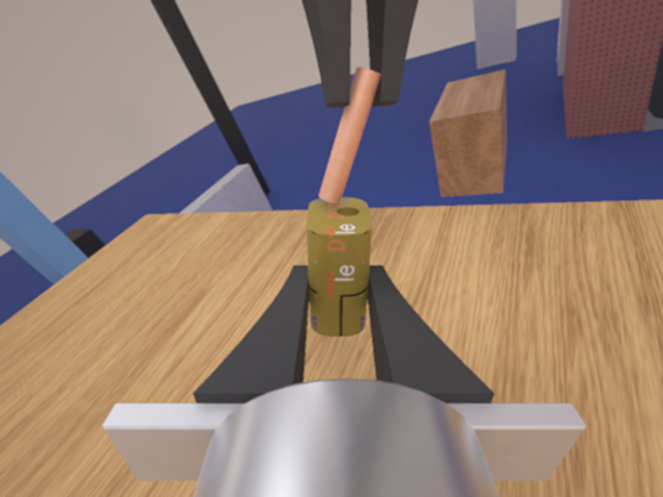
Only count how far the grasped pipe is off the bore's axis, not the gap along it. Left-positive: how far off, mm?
7 mm
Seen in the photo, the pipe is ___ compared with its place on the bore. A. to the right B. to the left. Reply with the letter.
B
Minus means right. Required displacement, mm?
-7 mm
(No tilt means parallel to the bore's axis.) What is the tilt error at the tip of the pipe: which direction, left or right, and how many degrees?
Left, 17°
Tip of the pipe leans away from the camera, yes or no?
No
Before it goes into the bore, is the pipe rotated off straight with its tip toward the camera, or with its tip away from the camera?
It's rotated with its tip toward the camera.
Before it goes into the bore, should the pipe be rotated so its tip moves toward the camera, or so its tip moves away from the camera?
It should be rotated so its tip moves away from the camera.
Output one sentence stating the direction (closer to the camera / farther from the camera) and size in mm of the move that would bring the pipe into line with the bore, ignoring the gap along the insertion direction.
Move it 3 mm closer to the camera.
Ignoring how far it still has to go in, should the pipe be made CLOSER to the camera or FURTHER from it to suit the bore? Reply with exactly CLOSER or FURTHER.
CLOSER
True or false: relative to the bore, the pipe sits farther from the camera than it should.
True
